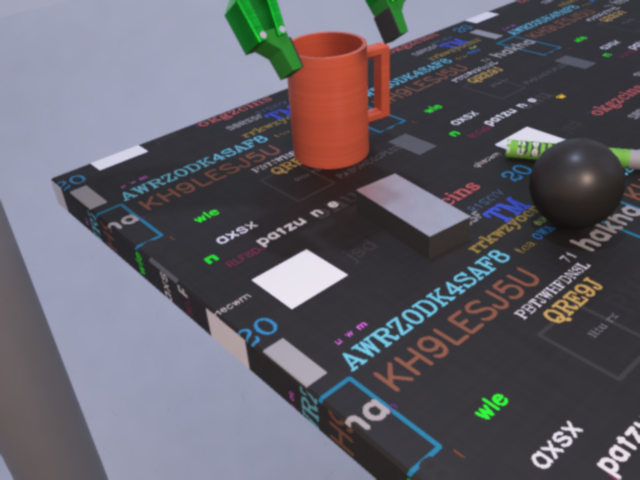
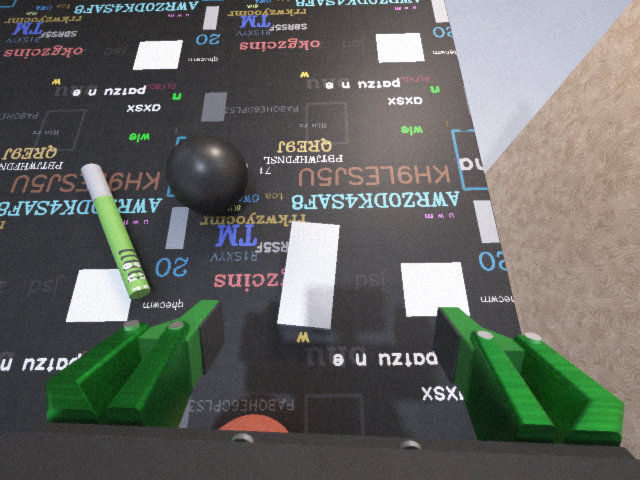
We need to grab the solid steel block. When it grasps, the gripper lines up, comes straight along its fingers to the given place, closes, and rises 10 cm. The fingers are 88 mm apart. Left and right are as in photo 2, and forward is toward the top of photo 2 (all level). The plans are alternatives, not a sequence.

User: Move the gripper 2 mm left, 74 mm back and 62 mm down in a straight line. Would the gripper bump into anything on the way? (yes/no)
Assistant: yes

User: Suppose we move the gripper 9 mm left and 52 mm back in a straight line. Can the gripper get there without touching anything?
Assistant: Yes.

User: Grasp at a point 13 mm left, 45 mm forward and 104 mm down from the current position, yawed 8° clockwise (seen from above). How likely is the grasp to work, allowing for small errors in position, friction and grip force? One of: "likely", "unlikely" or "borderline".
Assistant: borderline

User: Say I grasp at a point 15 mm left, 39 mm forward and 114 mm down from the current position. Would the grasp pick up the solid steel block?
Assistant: Yes

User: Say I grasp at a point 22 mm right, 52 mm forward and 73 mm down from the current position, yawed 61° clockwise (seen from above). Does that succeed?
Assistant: No.

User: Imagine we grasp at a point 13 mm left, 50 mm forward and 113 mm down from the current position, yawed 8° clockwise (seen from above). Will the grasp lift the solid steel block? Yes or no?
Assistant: Yes
